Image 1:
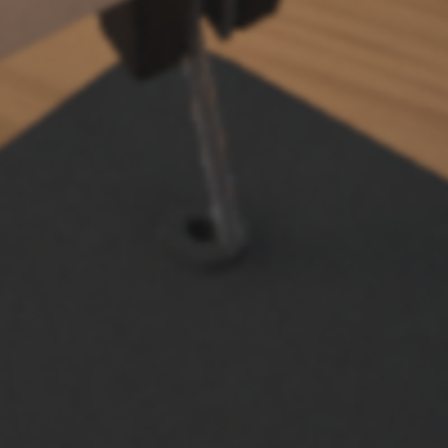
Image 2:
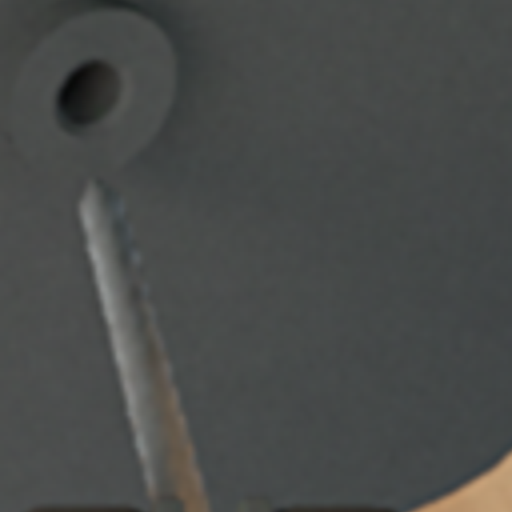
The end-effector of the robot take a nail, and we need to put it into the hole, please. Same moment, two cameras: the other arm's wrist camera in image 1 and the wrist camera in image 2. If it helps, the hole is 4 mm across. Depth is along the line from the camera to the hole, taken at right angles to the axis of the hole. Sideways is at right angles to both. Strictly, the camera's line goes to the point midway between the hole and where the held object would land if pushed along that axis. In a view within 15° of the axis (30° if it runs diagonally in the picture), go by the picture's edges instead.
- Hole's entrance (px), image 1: (204, 226)
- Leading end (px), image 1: (233, 254)
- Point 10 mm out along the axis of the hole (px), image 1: (214, 164)
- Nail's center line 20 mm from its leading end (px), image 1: (211, 140)
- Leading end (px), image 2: (94, 179)
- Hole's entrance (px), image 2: (93, 96)
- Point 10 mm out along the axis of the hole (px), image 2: (160, 169)
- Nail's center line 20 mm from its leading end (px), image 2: (138, 344)
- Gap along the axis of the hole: 0.2 mm
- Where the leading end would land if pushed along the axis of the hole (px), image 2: (93, 178)
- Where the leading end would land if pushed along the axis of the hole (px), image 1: (233, 255)
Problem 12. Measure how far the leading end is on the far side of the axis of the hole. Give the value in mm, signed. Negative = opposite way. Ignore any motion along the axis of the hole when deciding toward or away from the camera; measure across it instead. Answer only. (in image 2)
4.3
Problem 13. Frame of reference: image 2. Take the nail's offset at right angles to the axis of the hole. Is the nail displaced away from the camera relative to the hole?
Yes
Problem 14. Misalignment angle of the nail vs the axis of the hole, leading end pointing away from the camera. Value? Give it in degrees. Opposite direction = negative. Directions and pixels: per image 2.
11.0
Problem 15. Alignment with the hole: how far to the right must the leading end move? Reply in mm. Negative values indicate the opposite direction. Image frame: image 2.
3.1
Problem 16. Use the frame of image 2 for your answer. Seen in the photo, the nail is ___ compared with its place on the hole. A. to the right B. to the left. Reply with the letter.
B
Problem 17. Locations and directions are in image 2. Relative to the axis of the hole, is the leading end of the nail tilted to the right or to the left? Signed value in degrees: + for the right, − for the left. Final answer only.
10.3
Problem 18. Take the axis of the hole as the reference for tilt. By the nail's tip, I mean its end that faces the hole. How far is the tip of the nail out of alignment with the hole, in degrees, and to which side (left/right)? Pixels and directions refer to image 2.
10.3 degrees, right
